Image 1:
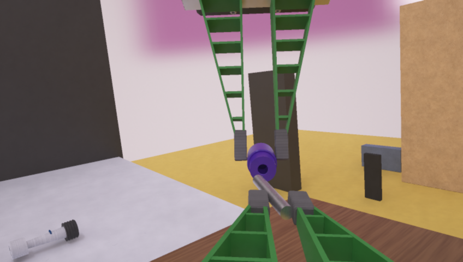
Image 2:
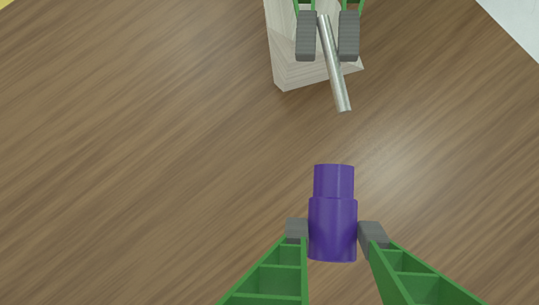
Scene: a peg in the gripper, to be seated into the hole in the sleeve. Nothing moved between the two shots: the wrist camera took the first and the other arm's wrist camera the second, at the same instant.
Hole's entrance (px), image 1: (262, 169)
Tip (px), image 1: (258, 180)
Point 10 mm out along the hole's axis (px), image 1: (263, 174)
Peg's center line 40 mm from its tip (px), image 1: (286, 212)
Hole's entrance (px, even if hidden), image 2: (333, 166)
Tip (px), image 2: (344, 112)
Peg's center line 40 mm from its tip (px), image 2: (322, 19)
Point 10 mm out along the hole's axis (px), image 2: (334, 140)
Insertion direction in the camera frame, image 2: [-0.06, 0.99, -0.16]
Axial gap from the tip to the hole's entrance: 21 mm
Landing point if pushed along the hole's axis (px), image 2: (343, 166)
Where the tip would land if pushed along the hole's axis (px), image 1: (257, 168)
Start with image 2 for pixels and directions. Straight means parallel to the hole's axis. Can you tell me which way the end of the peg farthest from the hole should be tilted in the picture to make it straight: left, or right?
Right
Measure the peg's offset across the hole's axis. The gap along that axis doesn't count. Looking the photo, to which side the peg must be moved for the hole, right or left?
Left
